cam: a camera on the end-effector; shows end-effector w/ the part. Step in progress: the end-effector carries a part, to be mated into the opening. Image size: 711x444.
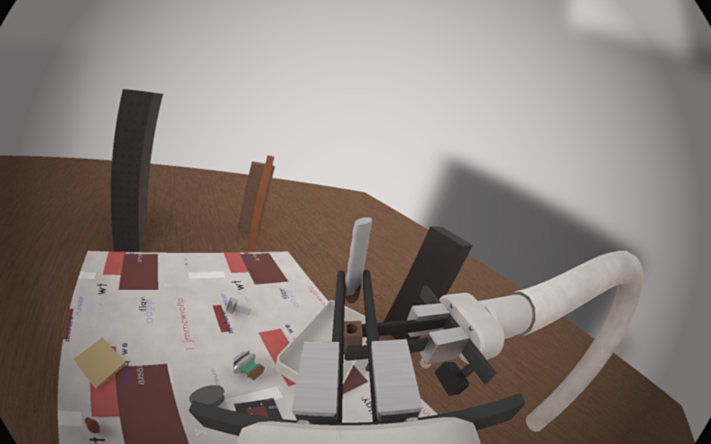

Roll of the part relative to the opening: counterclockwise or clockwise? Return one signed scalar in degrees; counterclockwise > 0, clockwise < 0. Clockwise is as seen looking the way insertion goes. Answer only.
-29

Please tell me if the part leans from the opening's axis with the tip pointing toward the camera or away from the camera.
toward

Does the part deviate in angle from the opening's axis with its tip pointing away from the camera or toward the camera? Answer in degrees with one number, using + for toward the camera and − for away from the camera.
3

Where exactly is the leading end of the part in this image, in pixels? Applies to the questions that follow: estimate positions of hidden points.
(350, 300)

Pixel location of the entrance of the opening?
(350, 328)

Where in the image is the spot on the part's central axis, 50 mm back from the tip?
(361, 234)

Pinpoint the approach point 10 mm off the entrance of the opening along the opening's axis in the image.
(350, 318)

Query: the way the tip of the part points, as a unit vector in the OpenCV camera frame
[-0.14, 0.94, 0.30]

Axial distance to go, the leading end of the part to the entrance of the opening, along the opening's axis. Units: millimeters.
27.4 mm

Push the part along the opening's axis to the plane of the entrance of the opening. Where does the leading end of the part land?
(350, 328)
